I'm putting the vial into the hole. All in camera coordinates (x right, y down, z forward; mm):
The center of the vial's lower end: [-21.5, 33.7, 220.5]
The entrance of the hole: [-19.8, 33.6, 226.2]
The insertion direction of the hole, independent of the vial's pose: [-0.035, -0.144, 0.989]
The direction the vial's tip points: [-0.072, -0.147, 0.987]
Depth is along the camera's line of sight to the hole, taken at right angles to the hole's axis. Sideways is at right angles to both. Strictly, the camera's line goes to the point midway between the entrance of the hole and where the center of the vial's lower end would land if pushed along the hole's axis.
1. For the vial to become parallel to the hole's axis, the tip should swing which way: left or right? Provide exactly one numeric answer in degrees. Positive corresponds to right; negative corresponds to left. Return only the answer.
2

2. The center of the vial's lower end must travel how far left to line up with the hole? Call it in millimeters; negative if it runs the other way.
-2.1

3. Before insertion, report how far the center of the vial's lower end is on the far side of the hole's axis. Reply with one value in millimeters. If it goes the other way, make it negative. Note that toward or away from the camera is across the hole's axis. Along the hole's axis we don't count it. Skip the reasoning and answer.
-0.3
